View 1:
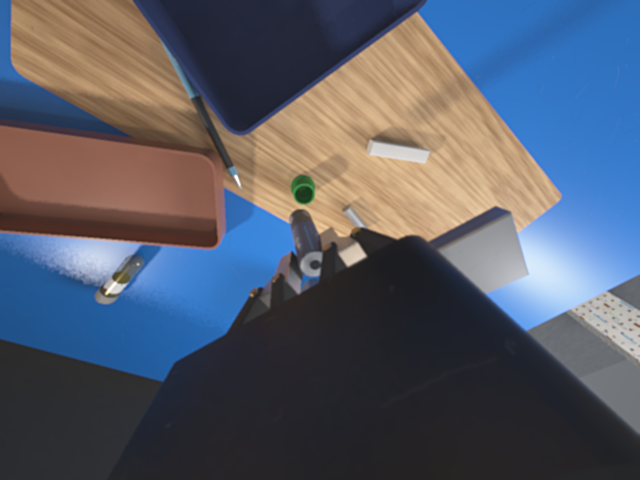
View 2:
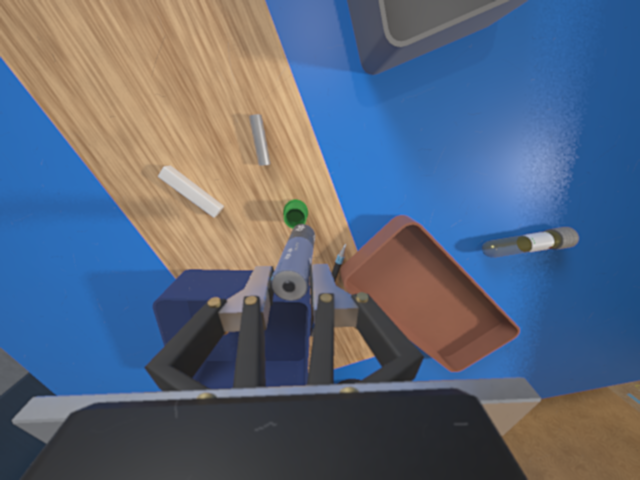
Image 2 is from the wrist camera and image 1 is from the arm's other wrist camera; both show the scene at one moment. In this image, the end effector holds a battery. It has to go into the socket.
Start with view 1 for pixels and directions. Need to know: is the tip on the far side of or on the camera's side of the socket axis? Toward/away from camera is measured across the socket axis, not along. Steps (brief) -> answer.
View 1: tip at [300, 219], socket at [304, 194]
View 2: tip at [303, 235], socket at [295, 218]
Let g be the gap along the axis, d the offset away from view 1's camera, and s the offset to the right in view 1
s ≈ -6.5 mm
In view 1 it looks 18.6 mm out along the axis: 0.36 g + 0.93 d + 0.04 s = 18.6
In view 2 it looks 12.2 mm out along the axis: 0.29 g - 0.9 d - 0.32 s = 12.2
Solving: g = 44.4 mm, d = 3.1 mm
So: Far side
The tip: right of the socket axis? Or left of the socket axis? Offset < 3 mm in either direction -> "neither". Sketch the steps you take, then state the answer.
Tip at [300, 219], socket at [304, 194]
Gap along the axis ≈ 44.5 mm
Pushed straight in, it lands at [298, 198]
Its miss has a component of 6.7 px left
Scale that way ≈ 1.02 px/mm
Offset = 6.7 / 1.02 = 6.6 mm
So: Left
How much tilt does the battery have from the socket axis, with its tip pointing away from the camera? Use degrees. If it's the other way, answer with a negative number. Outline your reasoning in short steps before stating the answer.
If it were straight, the battery would be seen about 27° from end-on
It's seen about 24° from end-on
Its rear end leans 27 - 24 = 3° towards the camera, so its tip points away from the camera
So: 3
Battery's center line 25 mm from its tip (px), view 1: [304, 232]
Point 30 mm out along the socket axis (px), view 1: [306, 207]
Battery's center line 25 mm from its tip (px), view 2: [299, 250]
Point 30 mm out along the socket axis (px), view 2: [294, 229]
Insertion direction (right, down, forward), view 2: [-0.02, -0.40, 0.92]
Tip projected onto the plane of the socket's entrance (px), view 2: [302, 218]
